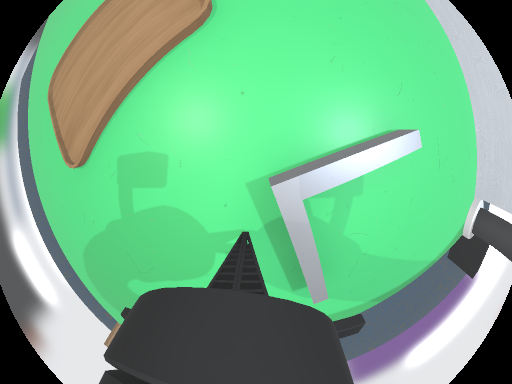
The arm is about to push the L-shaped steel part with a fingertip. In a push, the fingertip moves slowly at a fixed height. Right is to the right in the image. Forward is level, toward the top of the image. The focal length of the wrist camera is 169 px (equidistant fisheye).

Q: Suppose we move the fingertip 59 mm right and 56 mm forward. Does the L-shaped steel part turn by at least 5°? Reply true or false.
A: true
